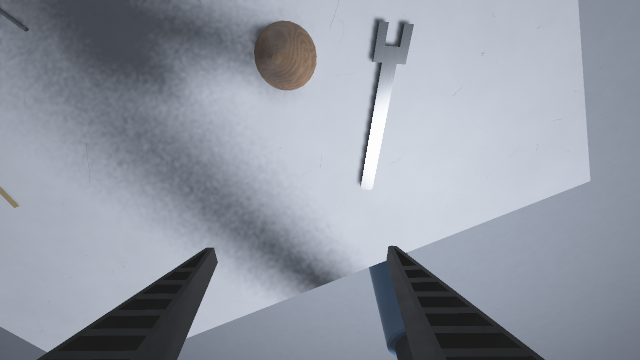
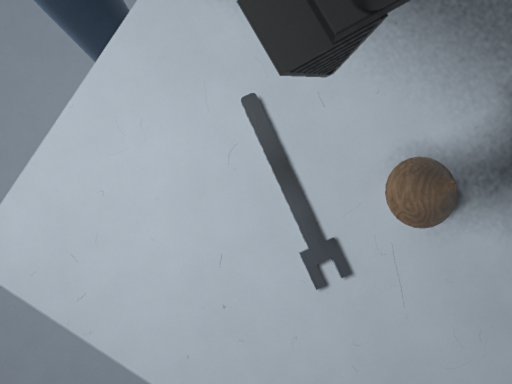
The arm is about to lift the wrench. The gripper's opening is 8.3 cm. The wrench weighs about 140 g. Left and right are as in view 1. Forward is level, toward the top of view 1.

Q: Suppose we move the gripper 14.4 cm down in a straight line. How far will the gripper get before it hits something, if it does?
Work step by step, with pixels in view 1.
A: Path of the gripper's tip: (301, 254) to (311, 151)
Height above the table: 15.4 cm to 1.1 cm
Nothing is in the way.
Answer: All the way
